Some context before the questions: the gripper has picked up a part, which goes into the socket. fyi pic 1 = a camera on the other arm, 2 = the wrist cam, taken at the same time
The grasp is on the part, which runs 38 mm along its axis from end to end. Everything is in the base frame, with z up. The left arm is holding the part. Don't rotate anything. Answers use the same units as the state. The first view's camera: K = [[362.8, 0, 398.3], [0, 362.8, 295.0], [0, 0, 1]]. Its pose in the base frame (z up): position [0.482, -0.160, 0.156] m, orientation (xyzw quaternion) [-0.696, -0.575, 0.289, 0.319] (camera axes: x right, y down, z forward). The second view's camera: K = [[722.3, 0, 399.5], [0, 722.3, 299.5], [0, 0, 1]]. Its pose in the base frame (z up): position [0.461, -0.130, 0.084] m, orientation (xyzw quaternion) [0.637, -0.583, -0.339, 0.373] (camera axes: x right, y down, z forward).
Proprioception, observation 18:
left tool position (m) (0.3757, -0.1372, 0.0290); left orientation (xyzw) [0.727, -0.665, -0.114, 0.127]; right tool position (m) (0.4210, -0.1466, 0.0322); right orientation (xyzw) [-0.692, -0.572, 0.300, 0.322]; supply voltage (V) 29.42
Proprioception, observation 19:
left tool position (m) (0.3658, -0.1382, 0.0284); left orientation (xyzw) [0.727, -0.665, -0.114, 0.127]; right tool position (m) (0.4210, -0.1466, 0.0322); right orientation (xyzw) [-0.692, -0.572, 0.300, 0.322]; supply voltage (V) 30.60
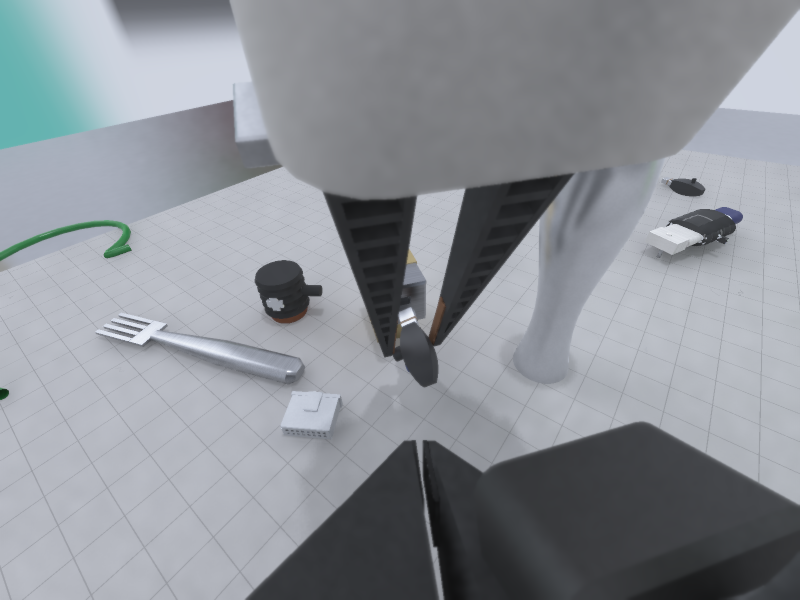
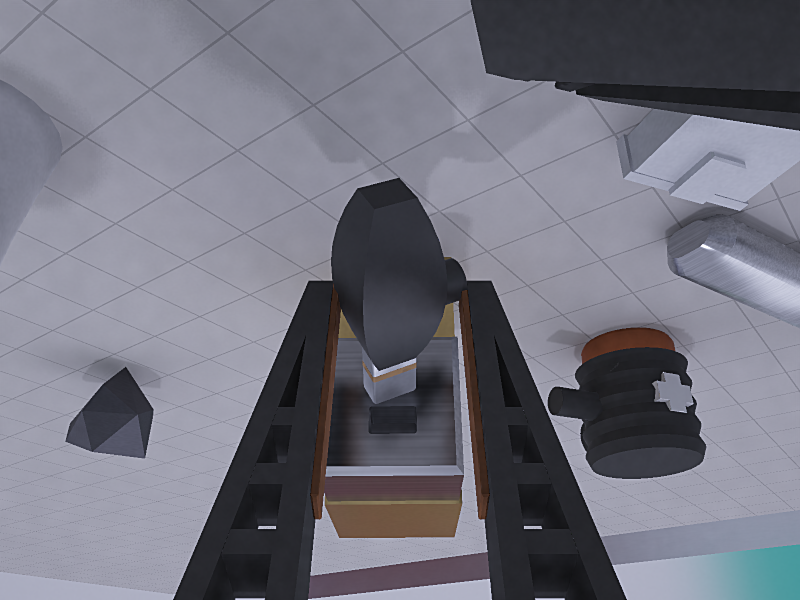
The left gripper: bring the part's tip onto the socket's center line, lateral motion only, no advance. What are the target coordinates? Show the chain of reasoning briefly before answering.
Now at (0.3658, -0.1382, 0.0284)
Move by (0.0000, -0.0004, 0.0045)
x: 0.3658 + 0.0000 = 0.3658
y: -0.1382 - 0.0004 = -0.1386
z: 0.0284 + 0.0045 = 0.0329
Final answer: (0.3658, -0.1386, 0.0329)
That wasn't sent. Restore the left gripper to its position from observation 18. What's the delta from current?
(0.0099, 0.0010, 0.0006)
